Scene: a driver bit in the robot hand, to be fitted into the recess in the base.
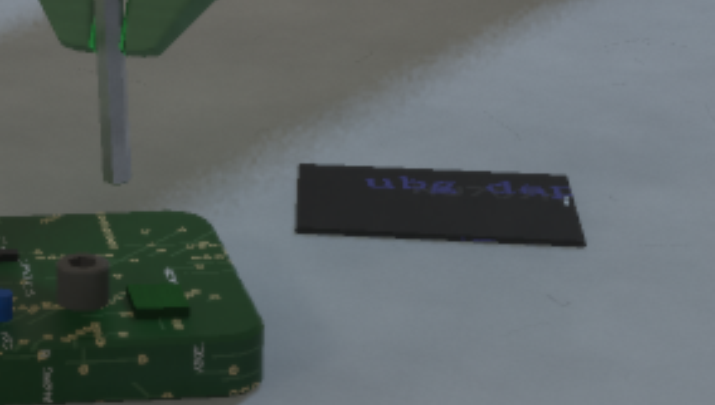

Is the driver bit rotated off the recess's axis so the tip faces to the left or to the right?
right
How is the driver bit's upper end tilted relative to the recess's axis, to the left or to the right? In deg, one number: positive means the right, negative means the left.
-3
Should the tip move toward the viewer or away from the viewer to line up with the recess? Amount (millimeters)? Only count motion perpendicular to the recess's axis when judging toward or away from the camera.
0.7 mm toward
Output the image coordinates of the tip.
(117, 180)
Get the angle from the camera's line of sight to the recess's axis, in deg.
68
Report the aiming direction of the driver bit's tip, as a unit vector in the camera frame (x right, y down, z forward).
[0.07, 0.97, 0.22]
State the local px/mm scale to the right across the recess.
5.6
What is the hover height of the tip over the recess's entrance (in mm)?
15.3
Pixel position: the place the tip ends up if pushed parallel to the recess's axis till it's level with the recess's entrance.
(117, 261)
